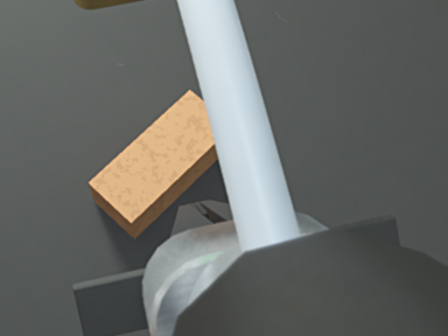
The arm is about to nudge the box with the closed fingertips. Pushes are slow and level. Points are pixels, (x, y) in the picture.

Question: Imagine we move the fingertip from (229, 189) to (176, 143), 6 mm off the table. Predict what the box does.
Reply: It slides, and turns counterclockwise by about 35° (seen from above).
